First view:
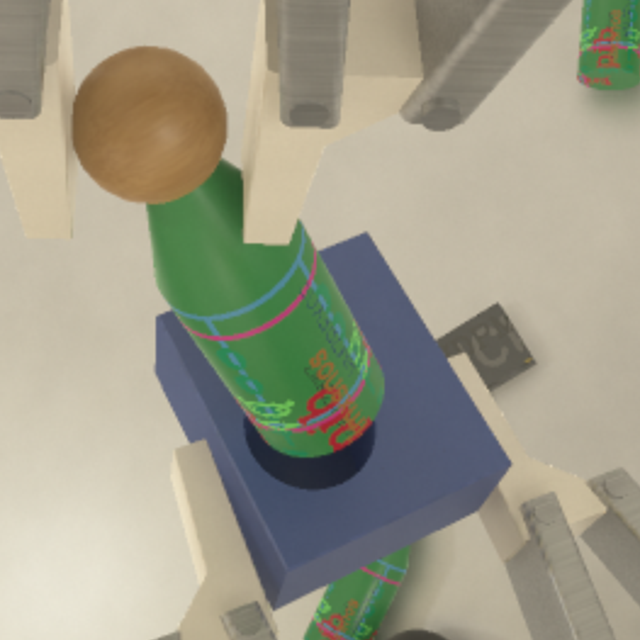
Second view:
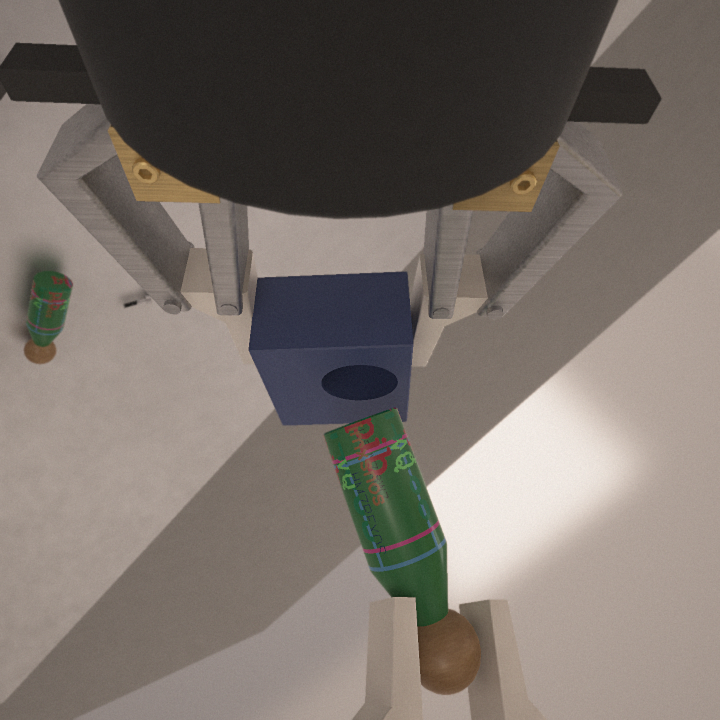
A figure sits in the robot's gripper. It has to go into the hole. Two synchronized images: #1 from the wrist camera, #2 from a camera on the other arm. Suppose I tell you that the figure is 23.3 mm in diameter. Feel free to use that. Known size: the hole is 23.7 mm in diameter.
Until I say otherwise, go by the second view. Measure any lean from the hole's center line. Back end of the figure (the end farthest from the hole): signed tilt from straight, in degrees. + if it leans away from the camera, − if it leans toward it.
22°
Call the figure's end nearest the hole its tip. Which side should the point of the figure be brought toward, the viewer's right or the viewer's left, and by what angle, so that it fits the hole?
The viewer's right, 19°
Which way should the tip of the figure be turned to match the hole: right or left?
Right
